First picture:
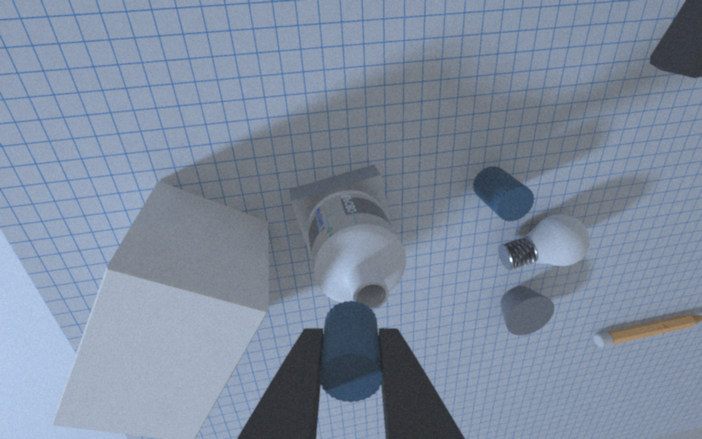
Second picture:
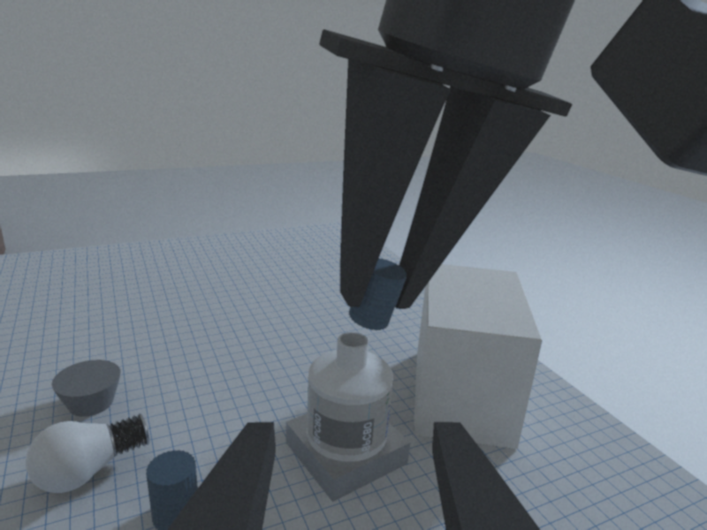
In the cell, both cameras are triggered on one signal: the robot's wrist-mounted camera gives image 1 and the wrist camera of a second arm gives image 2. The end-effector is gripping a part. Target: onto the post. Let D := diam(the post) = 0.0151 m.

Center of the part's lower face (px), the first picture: (350, 322)
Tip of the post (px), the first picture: (371, 296)
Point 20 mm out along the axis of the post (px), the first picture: (384, 333)
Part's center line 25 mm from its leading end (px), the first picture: (350, 370)
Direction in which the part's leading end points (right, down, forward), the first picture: [0.00, -0.37, 0.93]
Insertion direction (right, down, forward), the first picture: [-0.19, -0.48, 0.86]
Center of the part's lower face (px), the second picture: (368, 317)
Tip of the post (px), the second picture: (353, 339)
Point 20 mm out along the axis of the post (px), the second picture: (355, 302)
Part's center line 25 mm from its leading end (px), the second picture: (383, 274)
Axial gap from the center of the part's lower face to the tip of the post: 0.0076 m
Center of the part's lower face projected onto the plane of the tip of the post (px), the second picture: (367, 331)
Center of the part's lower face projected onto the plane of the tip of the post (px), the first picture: (347, 309)
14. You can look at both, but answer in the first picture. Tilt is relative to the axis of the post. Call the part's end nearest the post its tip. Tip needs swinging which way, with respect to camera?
Toward the camera.
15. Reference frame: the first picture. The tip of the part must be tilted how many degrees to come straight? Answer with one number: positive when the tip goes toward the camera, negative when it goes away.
+10°
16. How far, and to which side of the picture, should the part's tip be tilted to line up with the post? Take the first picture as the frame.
9° to the left
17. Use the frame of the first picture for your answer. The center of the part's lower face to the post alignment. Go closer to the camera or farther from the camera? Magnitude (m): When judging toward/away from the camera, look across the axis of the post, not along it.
Closer, 0.0028 m
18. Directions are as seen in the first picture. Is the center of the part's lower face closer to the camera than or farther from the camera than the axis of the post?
Farther
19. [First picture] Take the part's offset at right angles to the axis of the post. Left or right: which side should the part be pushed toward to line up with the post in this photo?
right
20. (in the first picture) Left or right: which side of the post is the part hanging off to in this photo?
left
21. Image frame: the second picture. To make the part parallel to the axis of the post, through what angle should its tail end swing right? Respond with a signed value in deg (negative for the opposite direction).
-13
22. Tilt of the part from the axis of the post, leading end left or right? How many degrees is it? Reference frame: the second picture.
Left, 13 degrees
